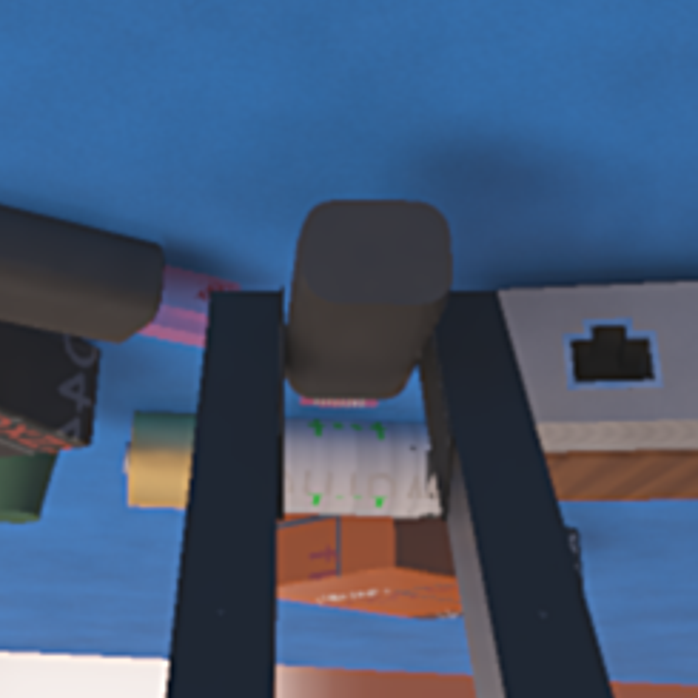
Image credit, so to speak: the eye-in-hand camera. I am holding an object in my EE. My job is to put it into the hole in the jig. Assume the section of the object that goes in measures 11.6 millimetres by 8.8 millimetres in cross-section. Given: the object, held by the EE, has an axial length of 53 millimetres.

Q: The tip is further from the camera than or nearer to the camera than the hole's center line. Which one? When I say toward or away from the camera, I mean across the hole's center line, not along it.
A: Nearer
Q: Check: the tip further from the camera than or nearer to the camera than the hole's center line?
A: Nearer
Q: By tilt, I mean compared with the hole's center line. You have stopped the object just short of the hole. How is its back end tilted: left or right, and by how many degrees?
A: Right, 12°
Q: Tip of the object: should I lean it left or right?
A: Right.
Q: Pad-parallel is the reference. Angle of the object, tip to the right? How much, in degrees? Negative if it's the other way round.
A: -3
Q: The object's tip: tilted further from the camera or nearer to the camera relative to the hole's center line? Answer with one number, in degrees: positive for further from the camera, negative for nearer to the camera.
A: 1
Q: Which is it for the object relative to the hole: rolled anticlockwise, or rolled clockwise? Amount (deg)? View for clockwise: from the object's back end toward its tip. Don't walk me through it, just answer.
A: Anticlockwise, 1 degree
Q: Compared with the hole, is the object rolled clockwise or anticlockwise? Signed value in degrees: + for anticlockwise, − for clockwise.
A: 1
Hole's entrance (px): (611, 360)
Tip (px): (337, 385)
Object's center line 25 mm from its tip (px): (353, 332)
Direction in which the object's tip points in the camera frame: [-0.03, 0.44, 0.90]
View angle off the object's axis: 17 degrees
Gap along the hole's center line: 2.5 mm
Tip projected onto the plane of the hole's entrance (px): (339, 389)
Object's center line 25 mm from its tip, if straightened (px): (315, 329)
